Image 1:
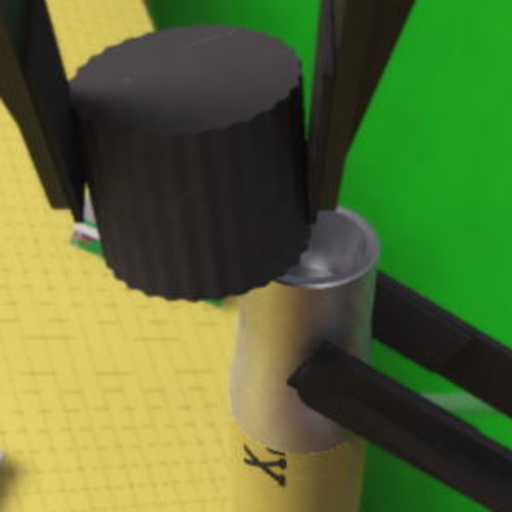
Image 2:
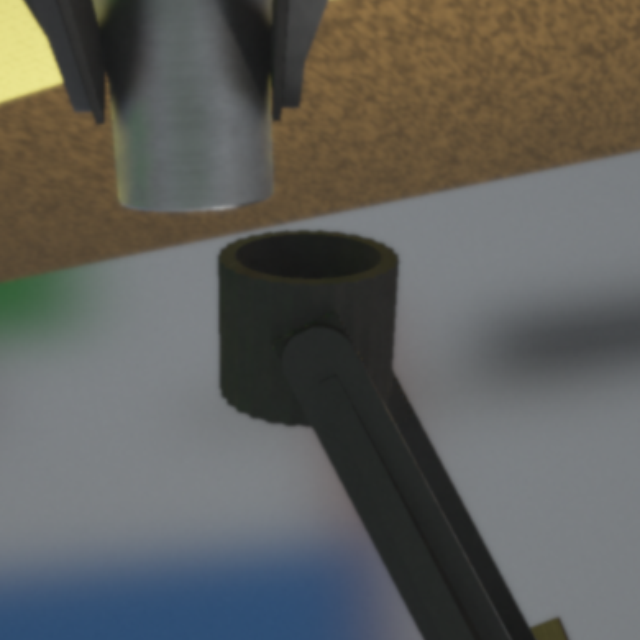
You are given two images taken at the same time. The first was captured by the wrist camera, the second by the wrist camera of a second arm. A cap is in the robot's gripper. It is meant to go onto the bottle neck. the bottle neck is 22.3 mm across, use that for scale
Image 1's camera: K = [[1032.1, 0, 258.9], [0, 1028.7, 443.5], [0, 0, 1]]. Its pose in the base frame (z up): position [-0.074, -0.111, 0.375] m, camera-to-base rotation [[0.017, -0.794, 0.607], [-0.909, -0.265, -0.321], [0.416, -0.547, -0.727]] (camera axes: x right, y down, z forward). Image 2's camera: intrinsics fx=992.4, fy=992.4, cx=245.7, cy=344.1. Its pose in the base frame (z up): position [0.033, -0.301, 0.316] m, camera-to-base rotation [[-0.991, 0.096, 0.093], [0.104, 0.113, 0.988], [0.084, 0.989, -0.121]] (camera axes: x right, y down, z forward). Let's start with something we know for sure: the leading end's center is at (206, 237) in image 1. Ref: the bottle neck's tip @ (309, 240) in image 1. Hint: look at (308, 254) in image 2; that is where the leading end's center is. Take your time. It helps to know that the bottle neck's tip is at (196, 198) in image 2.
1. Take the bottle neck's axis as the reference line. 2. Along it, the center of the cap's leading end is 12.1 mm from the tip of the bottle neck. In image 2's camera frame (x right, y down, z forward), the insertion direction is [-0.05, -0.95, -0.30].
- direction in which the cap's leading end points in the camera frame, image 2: [0.00, -0.92, -0.39]
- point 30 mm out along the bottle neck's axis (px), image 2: (208, 393)
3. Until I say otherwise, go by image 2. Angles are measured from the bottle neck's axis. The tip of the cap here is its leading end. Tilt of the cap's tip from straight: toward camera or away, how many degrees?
Toward, 5°
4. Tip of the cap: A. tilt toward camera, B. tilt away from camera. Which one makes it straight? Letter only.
B
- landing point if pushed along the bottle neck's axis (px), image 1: (209, 304)
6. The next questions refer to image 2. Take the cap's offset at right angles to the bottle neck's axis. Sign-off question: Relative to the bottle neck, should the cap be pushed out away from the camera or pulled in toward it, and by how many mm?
In toward the camera, 14.0 mm
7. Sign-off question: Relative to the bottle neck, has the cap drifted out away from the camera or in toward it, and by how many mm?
Out away from the camera, 14.0 mm
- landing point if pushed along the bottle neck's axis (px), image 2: (306, 179)
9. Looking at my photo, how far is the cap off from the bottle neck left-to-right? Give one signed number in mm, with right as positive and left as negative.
+16.6 mm
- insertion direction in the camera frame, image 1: [-0.01, 0.66, 0.75]
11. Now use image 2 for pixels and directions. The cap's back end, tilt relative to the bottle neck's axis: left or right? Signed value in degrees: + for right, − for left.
-2
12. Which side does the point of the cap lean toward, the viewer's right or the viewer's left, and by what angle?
The viewer's right, 2°
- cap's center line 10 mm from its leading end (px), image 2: (306, 312)
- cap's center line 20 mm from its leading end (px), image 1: (188, 104)
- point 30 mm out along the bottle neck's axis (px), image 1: (318, 62)
